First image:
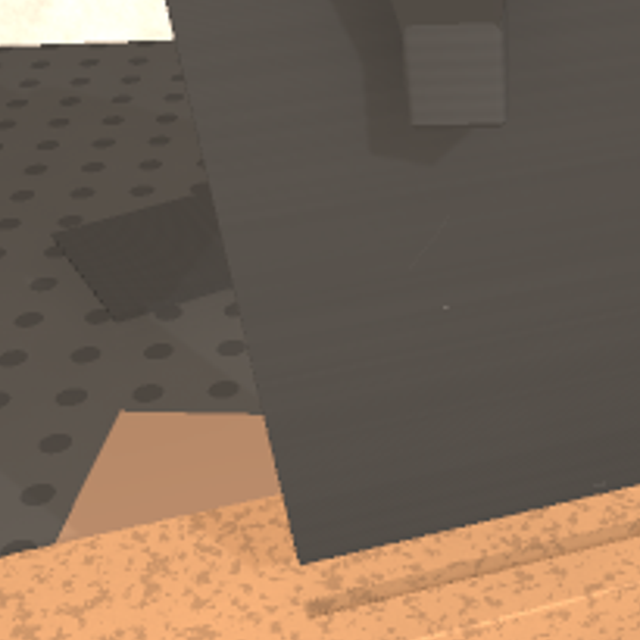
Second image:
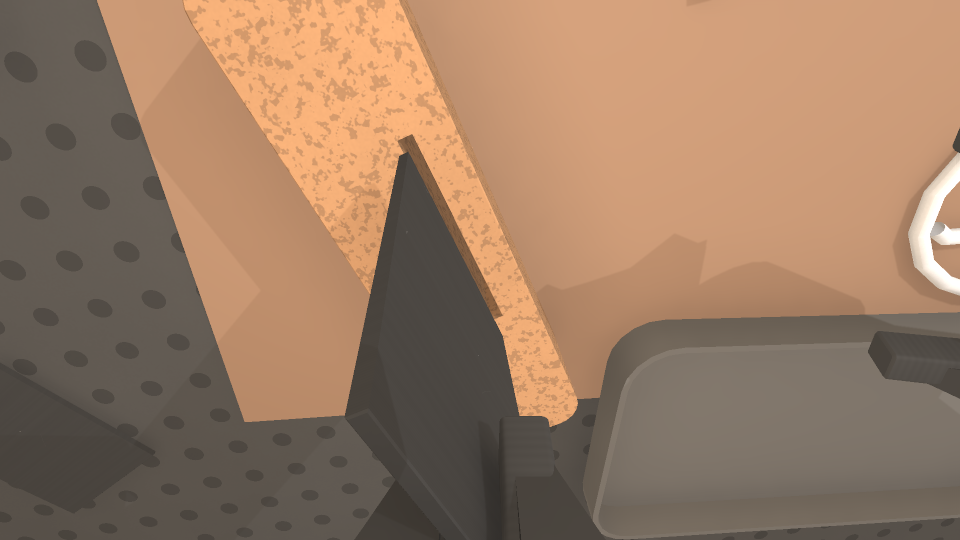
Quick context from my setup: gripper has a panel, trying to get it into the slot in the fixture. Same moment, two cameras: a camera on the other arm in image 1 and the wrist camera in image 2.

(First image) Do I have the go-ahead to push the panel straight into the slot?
Yes. It's lined up and straight, so push it straight in.
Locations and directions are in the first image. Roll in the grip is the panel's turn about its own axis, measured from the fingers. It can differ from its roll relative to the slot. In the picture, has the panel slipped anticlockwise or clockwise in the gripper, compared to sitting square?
anticlockwise
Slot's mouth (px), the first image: (483, 566)
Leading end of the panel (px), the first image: (480, 518)
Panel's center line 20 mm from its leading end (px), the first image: (475, 397)
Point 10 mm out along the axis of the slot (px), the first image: (482, 514)
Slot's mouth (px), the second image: (455, 237)
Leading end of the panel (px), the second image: (456, 255)
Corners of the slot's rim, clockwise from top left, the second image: (397, 140), (412, 133), (502, 315), (490, 320)
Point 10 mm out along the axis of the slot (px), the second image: (457, 256)
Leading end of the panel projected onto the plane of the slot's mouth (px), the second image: (455, 238)
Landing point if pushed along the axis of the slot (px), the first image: (482, 565)
